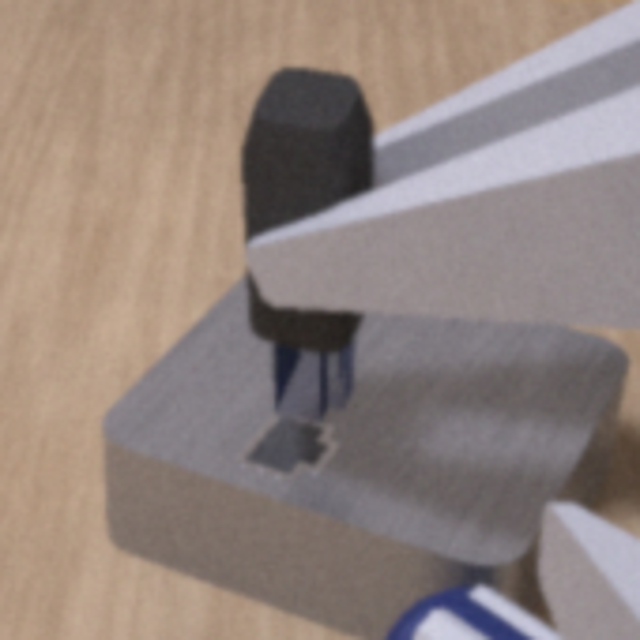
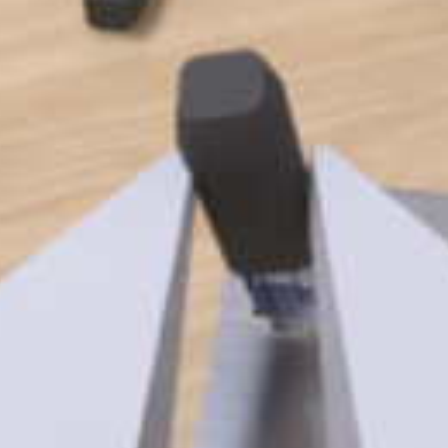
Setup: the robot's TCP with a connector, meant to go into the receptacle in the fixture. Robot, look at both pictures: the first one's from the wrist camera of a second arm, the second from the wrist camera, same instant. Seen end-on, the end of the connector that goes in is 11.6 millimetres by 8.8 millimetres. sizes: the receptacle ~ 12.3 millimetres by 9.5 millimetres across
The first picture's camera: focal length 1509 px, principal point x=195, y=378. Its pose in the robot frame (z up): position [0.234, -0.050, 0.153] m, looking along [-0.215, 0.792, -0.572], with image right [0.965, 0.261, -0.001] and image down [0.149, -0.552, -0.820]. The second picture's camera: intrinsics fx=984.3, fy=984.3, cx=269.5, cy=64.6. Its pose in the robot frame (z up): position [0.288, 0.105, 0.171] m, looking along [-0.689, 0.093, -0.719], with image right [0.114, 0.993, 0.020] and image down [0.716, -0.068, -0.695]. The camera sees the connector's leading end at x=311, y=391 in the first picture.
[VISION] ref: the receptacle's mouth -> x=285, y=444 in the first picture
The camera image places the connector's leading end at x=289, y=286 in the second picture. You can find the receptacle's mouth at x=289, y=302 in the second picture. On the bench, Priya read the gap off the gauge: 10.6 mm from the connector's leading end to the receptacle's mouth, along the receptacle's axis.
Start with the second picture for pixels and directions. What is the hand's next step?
Swing the connector's top 12° right, pivoting on its bottom. Twist it 7° clockwise, as seen from its top. Move the connector 3.5 mm away from the camera. Then guide it straight in.
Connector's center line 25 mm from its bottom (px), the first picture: x=309, y=258
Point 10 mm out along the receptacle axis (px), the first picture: x=288, y=388
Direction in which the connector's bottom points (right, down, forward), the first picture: [0.06, 0.69, 0.72]
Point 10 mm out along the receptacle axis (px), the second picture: x=291, y=270
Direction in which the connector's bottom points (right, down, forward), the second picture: [0.19, 0.67, 0.72]
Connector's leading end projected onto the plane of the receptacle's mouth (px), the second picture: x=287, y=320
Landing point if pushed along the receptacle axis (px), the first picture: x=307, y=451
